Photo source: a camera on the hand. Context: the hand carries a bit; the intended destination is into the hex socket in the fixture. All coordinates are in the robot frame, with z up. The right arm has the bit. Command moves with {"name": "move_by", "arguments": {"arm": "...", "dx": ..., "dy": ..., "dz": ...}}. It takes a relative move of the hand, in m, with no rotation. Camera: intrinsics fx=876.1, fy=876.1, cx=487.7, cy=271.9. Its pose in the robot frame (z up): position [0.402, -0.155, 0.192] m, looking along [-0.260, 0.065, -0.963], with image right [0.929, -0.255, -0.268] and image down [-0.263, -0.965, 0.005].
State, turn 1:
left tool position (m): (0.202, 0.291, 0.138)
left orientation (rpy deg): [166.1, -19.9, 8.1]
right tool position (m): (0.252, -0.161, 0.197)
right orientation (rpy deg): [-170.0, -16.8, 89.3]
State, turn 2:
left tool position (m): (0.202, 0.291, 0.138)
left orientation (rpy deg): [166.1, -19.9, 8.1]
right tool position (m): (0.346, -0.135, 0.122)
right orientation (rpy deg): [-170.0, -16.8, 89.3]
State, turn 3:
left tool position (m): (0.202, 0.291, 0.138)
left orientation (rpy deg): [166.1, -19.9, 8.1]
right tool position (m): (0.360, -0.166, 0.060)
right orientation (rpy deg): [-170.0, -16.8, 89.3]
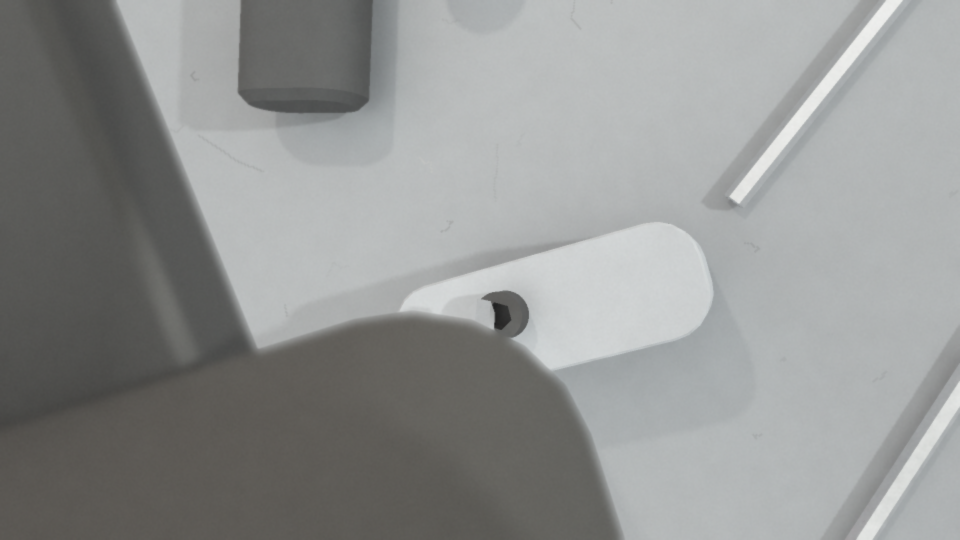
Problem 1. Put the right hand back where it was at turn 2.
{"name": "move_by", "arguments": {"arm": "right", "dx": -0.014, "dy": 0.031, "dz": 0.062}}
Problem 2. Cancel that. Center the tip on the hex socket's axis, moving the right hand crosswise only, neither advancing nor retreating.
{"name": "move_by", "arguments": {"arm": "right", "dx": 0.002, "dy": -0.002, "dz": 0.000}}
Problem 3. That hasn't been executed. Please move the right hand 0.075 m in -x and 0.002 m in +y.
{"name": "move_by", "arguments": {"arm": "right", "dx": -0.075, "dy": 0.002, "dz": 0.000}}
